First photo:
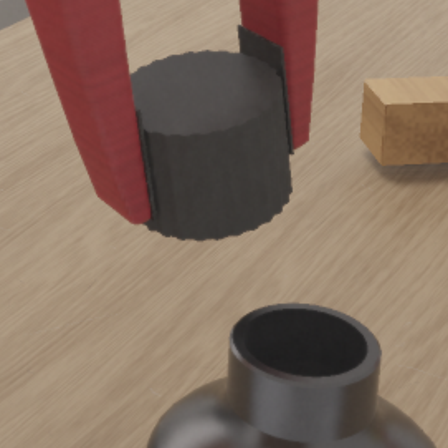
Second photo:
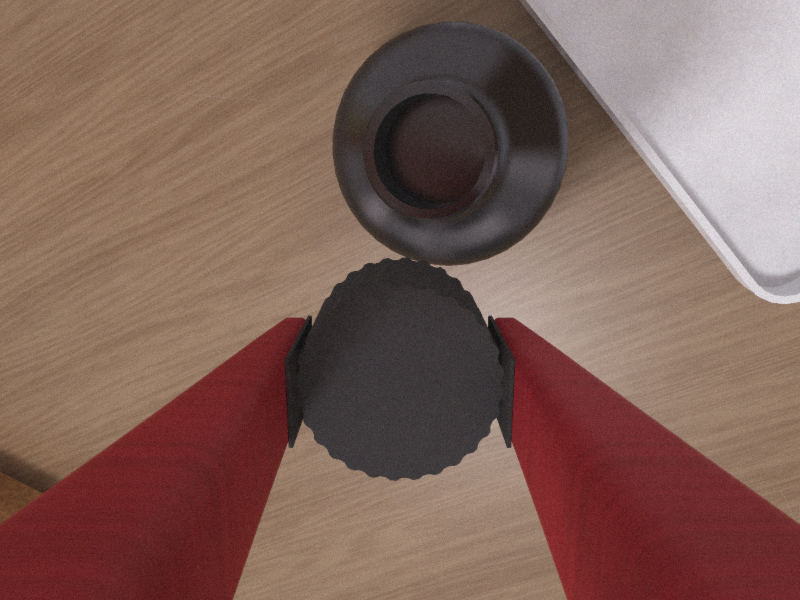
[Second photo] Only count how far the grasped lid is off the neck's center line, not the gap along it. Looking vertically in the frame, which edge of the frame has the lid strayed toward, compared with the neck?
The bottom edge

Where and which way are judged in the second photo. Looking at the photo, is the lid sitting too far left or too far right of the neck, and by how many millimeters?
Too far left, 4 mm

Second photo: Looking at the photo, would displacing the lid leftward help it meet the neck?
No

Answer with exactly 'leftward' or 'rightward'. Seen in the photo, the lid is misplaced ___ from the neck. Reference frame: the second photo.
leftward

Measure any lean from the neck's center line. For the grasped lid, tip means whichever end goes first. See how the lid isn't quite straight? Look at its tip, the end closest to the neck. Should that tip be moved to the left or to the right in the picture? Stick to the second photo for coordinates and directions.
Right
